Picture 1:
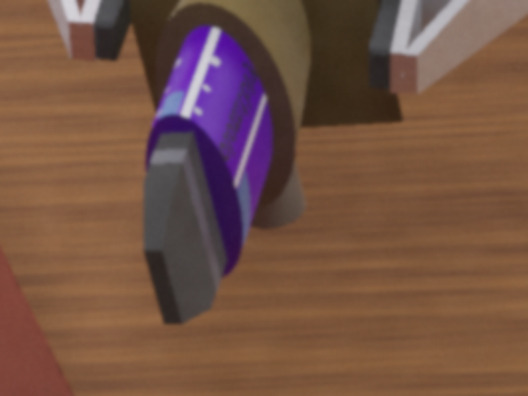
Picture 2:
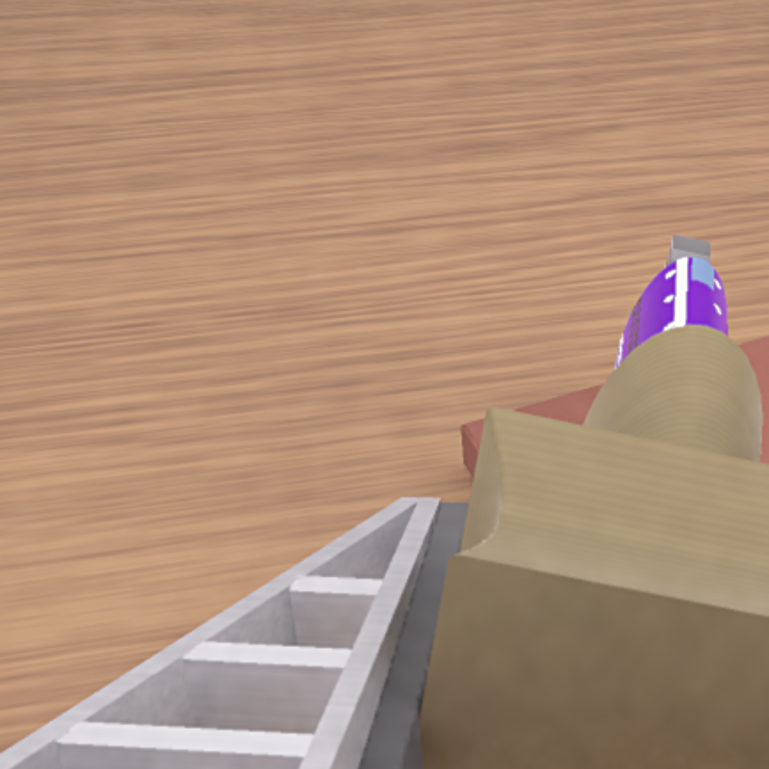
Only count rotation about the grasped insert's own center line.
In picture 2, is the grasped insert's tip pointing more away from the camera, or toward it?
away

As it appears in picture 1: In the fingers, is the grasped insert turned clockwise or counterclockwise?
counterclockwise

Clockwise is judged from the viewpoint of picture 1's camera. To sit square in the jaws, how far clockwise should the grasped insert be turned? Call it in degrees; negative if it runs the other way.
+11
